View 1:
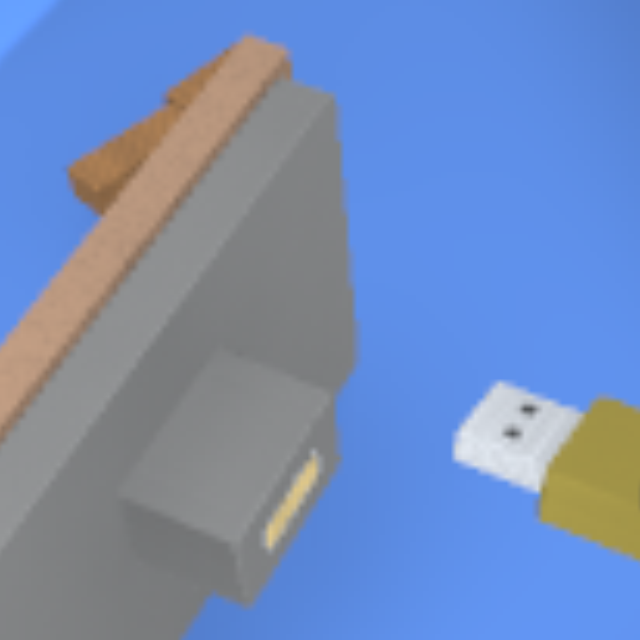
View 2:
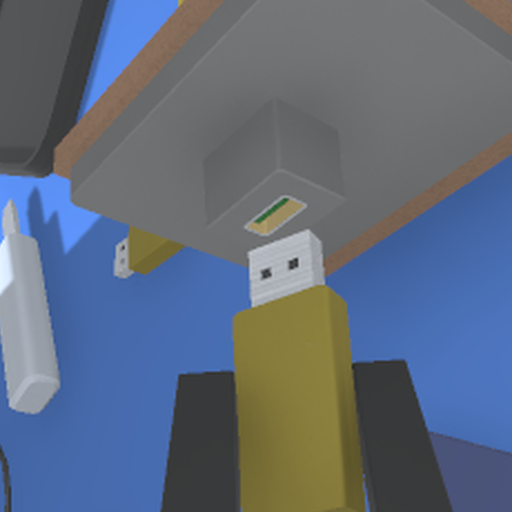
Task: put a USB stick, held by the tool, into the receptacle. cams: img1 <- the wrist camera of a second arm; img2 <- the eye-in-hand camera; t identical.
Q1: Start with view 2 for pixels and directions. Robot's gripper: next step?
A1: Turn the USB stick 20 degrees counterclockwise, as seen from its tail end. Shift the USB stick 1.3 mm left and 17.7 mm to the far side. Then guide it straight in.

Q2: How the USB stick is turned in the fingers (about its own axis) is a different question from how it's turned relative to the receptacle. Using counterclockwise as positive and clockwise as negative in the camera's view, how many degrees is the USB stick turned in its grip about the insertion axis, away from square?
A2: +30°

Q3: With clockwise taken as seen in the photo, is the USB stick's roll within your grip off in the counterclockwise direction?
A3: Yes

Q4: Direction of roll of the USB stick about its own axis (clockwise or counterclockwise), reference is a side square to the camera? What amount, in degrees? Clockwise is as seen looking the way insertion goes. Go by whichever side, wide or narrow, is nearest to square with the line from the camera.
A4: Counterclockwise, 29 degrees
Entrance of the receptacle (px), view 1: (292, 501)
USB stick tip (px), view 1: (474, 419)
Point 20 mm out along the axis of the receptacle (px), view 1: (438, 562)
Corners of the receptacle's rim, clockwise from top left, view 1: (314, 453), (317, 473), (269, 550), (265, 530)
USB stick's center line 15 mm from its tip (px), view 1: (590, 463)
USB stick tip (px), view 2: (284, 245)
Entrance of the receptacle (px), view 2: (275, 216)
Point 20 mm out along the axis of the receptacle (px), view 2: (281, 307)
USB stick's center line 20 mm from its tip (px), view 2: (292, 351)
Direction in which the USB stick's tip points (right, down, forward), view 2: [-0.09, -0.93, 0.35]
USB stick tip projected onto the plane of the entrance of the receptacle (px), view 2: (277, 158)
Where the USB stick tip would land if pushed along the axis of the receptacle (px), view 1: (342, 366)
